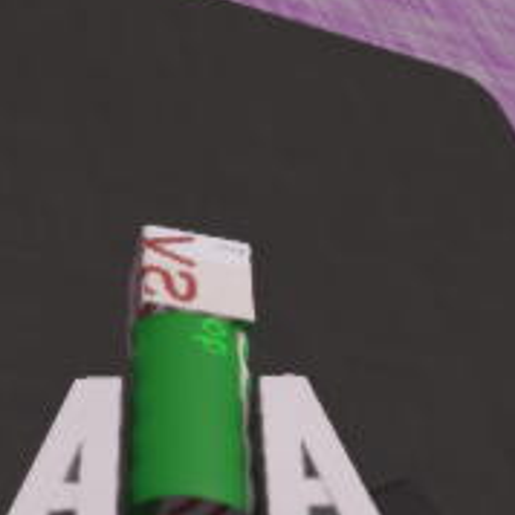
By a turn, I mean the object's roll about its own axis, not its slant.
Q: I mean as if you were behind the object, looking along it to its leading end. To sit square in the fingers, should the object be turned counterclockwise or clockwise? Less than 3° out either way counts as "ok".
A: Counterclockwise
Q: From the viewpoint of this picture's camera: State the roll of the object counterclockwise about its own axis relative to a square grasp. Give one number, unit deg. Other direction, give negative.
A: -14
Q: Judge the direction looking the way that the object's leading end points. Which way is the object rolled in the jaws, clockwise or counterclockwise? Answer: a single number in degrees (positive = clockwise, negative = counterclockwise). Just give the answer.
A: +14
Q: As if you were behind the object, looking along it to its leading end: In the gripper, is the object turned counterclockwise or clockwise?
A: Clockwise
